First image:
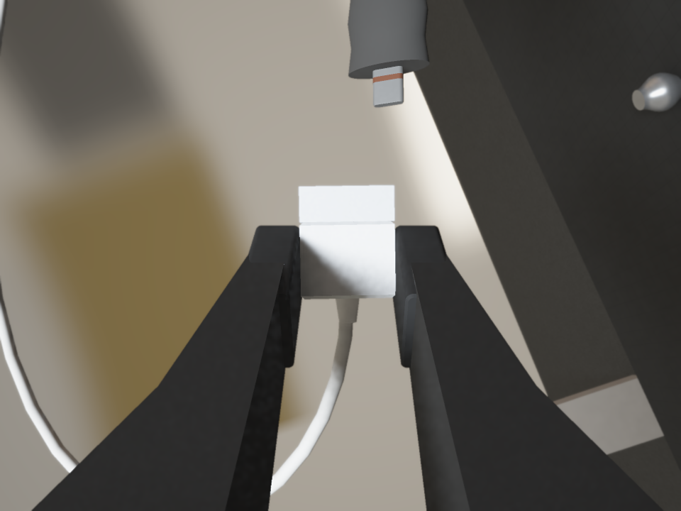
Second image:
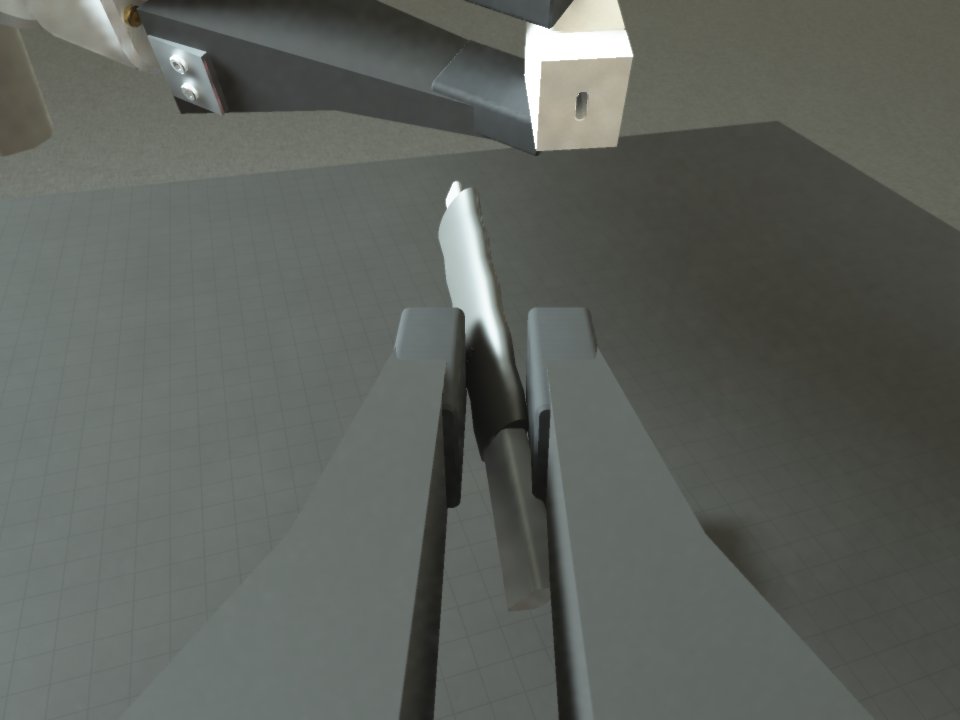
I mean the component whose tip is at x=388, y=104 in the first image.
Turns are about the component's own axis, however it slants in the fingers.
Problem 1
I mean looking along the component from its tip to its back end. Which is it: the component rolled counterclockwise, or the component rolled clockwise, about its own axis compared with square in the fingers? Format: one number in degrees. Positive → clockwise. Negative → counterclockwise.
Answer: -22

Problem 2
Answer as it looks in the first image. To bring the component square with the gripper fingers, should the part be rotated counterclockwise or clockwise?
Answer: clockwise

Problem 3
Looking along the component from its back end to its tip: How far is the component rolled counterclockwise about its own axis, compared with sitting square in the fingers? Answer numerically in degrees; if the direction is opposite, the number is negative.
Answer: -22
